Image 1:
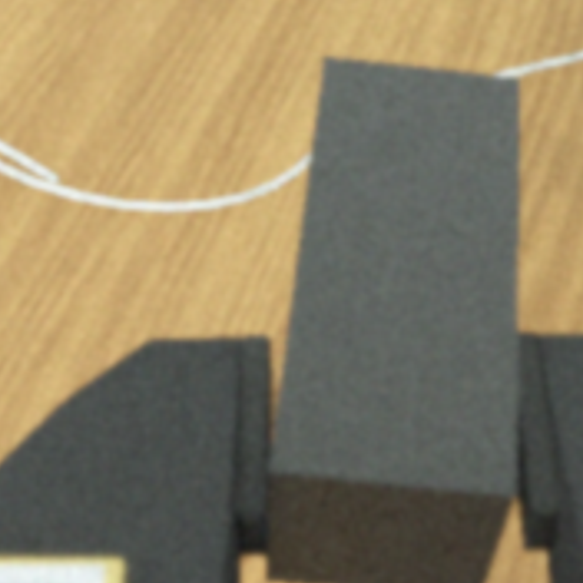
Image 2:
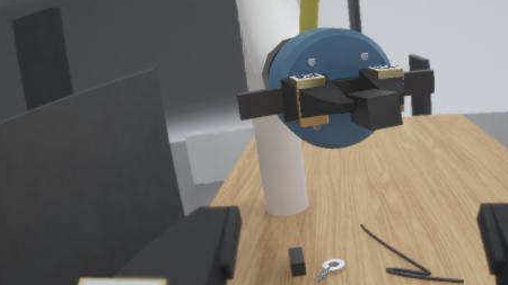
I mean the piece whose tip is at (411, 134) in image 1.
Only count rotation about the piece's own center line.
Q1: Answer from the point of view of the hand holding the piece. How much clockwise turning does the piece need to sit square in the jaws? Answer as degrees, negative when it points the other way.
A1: -4
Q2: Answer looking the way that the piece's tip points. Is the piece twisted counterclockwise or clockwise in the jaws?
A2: Clockwise
